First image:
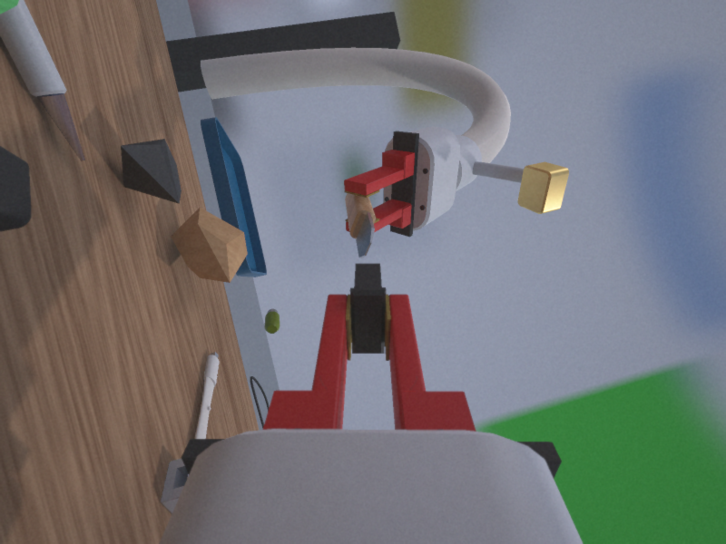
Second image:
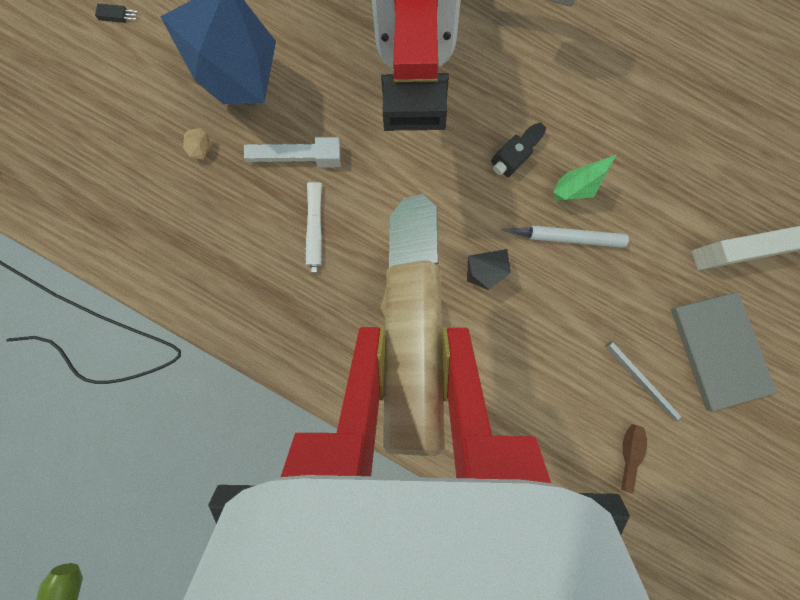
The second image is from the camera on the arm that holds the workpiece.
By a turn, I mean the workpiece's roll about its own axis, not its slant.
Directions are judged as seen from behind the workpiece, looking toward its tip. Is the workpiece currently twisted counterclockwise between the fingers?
Yes
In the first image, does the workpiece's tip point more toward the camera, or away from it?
Toward
